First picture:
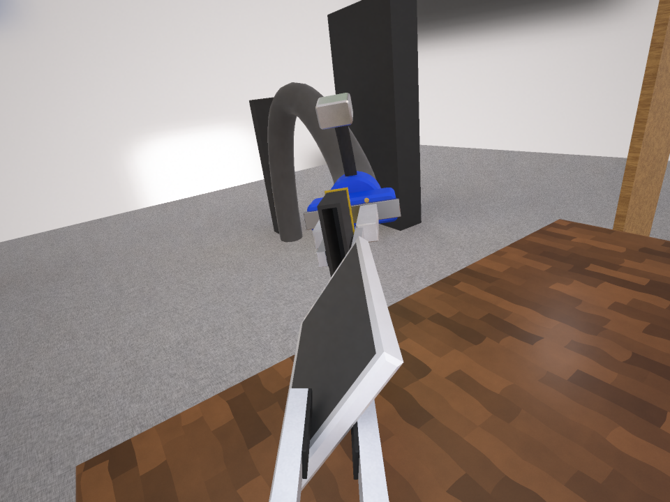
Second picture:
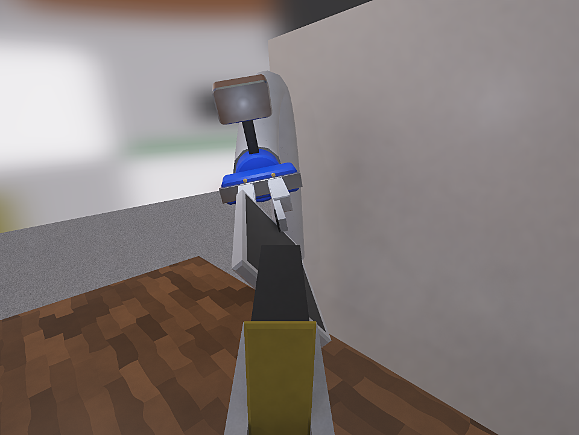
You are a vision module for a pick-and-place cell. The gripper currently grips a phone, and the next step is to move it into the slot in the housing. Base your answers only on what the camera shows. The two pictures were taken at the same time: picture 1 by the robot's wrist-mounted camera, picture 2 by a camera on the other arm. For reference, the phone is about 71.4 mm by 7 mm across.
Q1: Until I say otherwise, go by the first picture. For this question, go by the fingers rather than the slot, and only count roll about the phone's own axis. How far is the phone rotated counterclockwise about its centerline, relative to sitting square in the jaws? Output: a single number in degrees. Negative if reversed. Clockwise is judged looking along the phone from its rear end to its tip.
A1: -31
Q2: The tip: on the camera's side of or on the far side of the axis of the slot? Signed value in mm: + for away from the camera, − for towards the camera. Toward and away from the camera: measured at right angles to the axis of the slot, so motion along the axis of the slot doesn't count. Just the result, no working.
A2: 7.4
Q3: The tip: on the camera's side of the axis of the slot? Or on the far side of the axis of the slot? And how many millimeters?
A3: 7.4 mm to the far side
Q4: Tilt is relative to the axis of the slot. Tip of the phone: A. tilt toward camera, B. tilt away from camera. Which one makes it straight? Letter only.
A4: A
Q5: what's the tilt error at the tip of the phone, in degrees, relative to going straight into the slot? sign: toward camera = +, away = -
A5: -3°
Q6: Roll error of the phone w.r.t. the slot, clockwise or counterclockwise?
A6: clockwise
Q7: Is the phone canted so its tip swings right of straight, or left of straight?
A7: Left
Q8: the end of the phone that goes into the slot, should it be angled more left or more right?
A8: right
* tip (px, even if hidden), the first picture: (333, 283)
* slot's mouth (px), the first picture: (338, 260)
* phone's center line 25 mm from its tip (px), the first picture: (332, 300)
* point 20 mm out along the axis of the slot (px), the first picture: (335, 272)
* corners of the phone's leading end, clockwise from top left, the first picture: (359, 238), (364, 241), (308, 324), (303, 322)
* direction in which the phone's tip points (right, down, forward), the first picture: [0.00, -0.32, 0.95]
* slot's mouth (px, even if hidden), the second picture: (280, 326)
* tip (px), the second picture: (285, 309)
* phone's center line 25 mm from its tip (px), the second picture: (280, 282)
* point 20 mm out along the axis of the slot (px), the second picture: (280, 299)
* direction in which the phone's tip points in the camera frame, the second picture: [0.14, 0.36, -0.92]
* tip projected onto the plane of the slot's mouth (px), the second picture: (286, 338)
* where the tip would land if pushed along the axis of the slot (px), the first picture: (336, 270)
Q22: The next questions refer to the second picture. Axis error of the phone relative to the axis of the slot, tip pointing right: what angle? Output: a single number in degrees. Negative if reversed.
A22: 7
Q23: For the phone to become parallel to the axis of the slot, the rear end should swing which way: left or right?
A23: right
